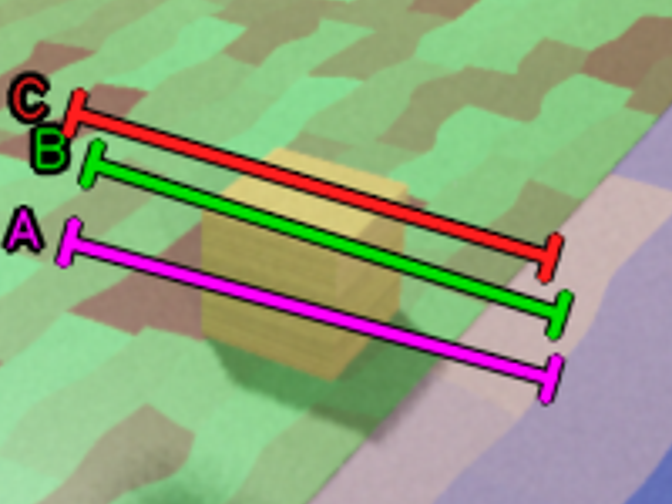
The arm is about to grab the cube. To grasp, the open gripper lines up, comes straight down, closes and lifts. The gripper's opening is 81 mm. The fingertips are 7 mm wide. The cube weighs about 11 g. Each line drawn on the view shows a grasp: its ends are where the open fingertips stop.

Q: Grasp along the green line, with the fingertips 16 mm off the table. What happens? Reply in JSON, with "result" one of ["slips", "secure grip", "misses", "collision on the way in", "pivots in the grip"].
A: {"result": "secure grip"}
